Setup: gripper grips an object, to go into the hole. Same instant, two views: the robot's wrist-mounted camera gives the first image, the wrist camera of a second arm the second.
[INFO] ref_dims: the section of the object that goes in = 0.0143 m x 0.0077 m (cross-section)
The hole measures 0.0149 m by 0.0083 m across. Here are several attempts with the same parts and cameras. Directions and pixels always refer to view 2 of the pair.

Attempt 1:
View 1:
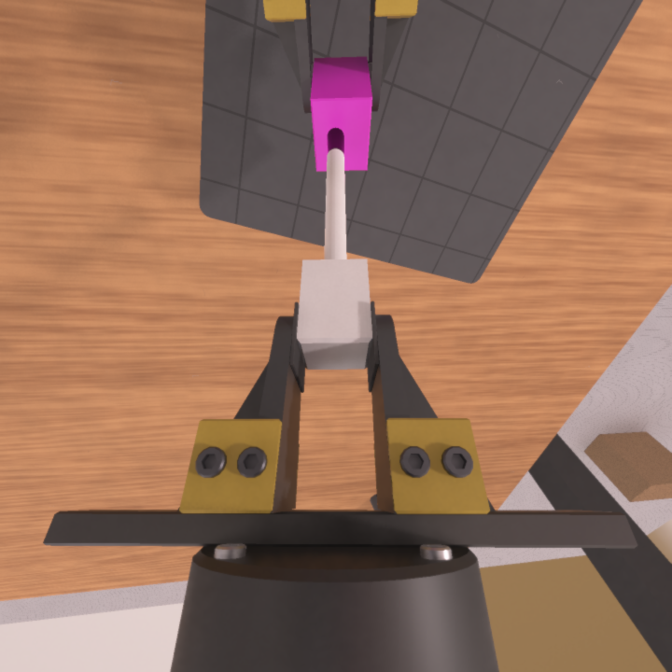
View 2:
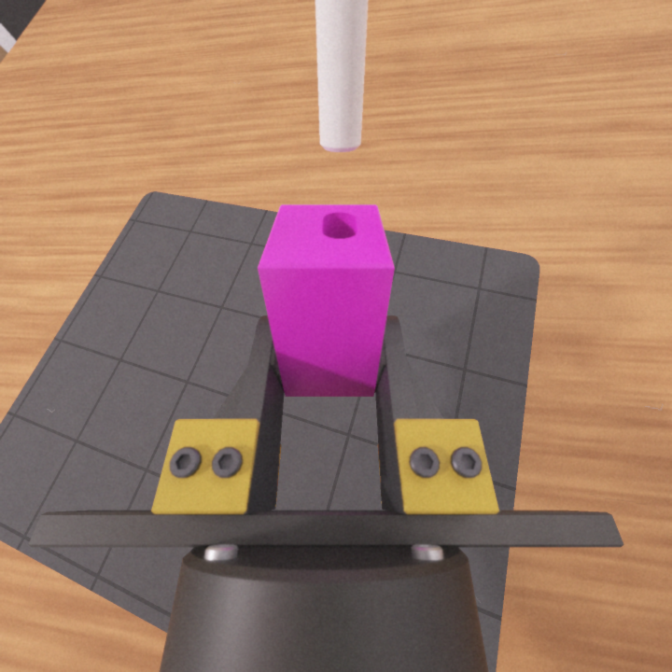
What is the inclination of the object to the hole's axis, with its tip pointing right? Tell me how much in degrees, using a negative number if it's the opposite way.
0

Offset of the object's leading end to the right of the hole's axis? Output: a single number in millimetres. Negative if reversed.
0.0

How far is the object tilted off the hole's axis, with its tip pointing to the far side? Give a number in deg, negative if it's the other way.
0

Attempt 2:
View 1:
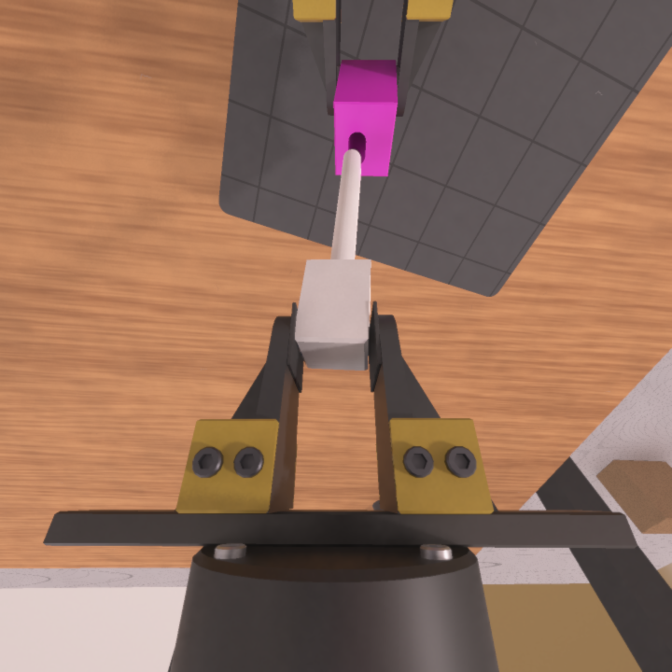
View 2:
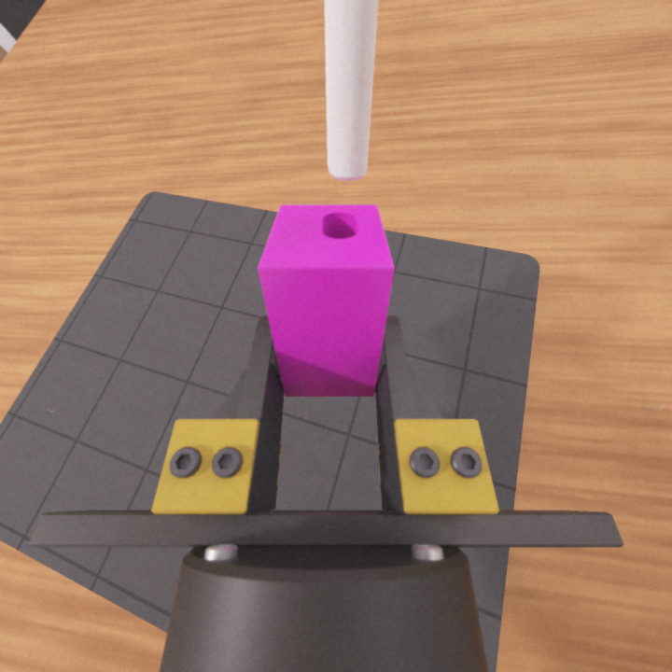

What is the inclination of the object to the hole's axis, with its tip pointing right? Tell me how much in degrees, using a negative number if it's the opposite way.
0

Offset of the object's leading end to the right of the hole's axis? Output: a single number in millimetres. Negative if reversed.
1.4

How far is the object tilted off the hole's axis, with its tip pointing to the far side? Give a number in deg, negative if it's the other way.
0

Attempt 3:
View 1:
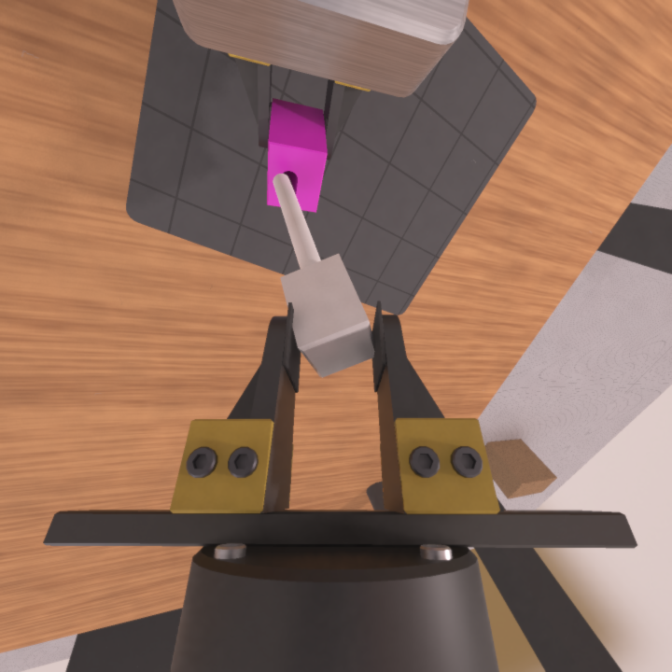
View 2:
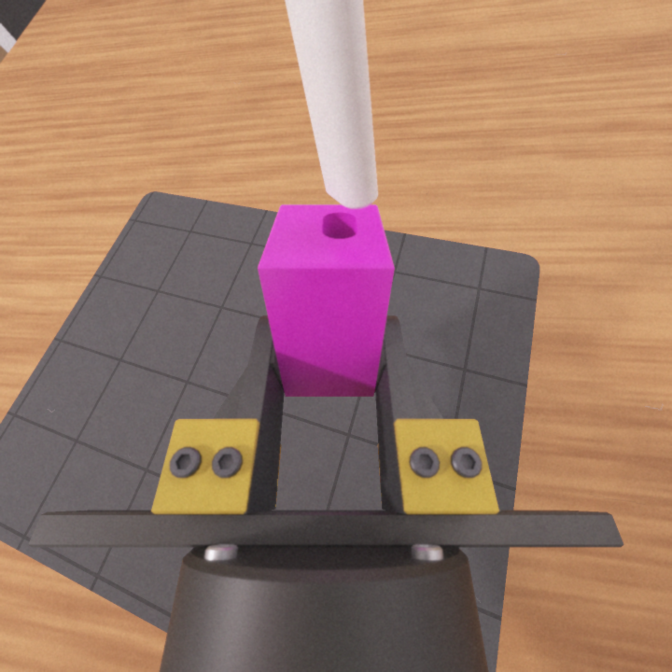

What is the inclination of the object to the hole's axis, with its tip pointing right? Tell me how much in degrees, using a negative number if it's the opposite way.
11

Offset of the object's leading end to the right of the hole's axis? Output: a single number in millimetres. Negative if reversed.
2.5

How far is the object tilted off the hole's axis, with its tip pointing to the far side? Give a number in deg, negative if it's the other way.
8

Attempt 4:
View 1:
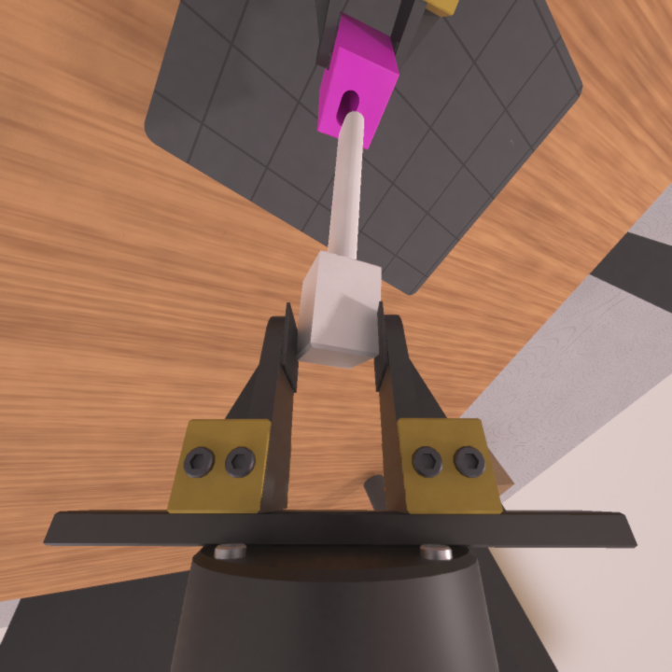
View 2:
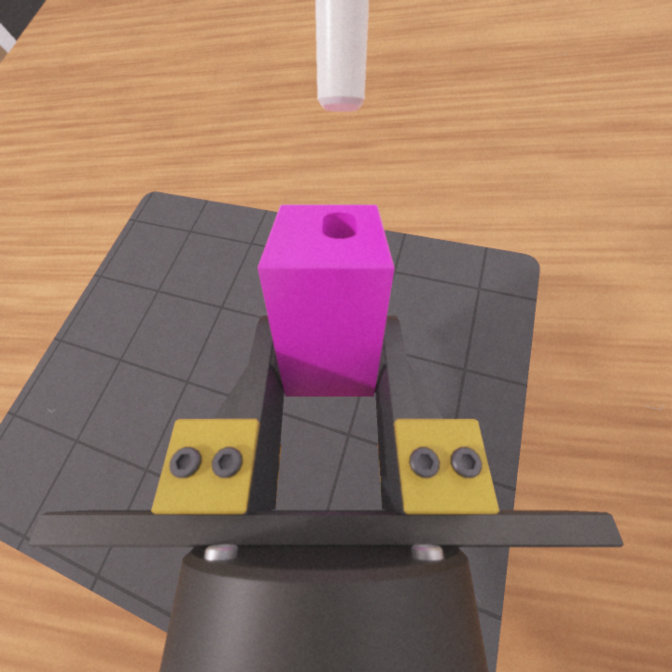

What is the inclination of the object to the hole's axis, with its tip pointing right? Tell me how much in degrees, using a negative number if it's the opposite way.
0

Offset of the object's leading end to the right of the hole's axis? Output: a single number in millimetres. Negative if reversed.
0.1

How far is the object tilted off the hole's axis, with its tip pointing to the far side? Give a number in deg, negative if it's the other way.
-11
